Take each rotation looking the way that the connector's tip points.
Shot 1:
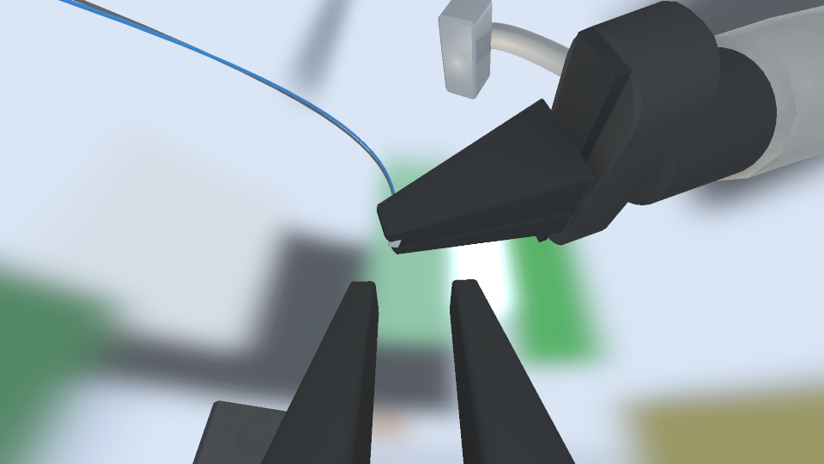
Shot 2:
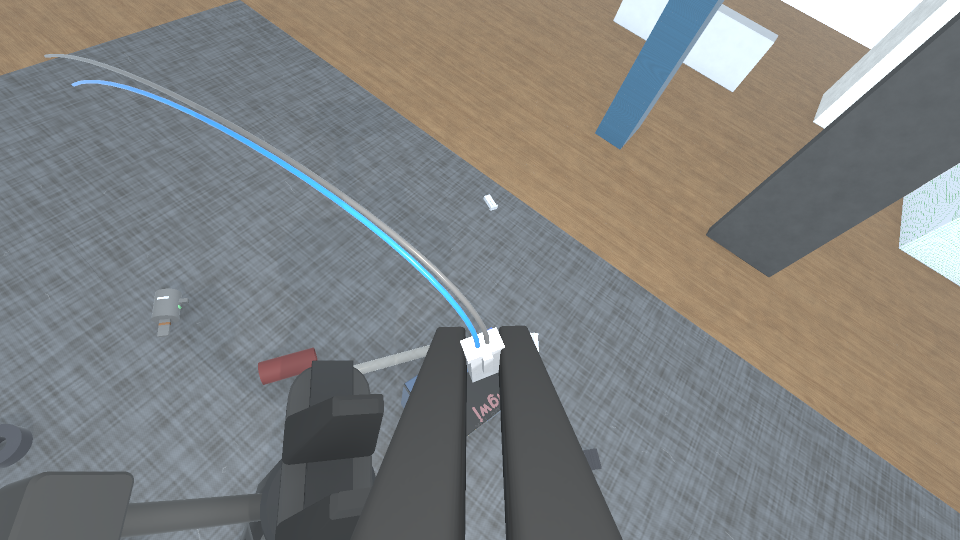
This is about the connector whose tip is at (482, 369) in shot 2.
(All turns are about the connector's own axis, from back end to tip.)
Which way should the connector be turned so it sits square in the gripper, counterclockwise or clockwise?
clockwise
